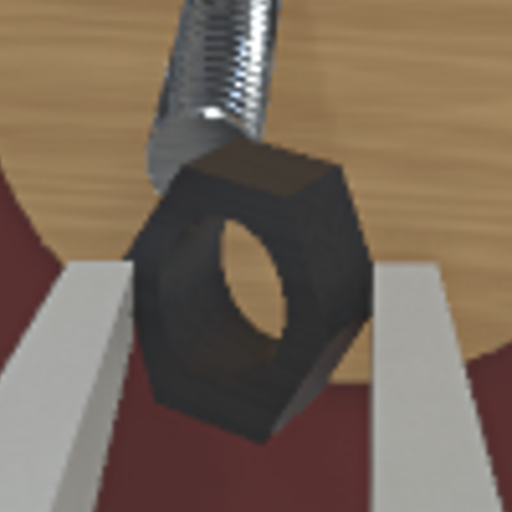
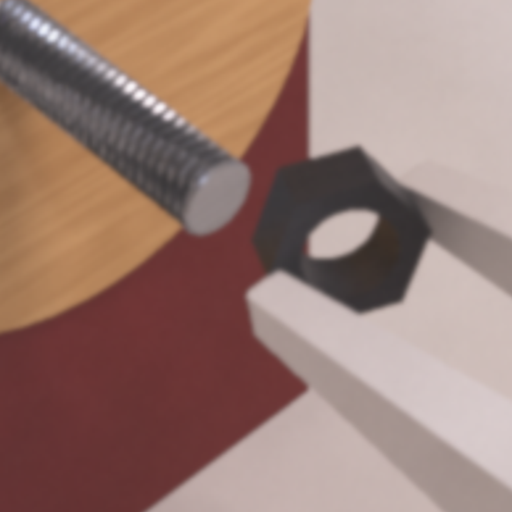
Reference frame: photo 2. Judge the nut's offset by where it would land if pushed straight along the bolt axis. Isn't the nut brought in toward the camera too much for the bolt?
No
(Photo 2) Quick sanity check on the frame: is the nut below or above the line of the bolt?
Above
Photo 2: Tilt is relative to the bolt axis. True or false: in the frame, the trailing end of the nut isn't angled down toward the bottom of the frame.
False
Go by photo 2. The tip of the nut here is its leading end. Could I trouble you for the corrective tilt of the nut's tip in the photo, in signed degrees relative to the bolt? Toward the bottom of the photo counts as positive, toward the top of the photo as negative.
+15°
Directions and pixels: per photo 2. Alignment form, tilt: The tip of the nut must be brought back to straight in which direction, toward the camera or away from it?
The tip must be brought back 30° toward the camera.
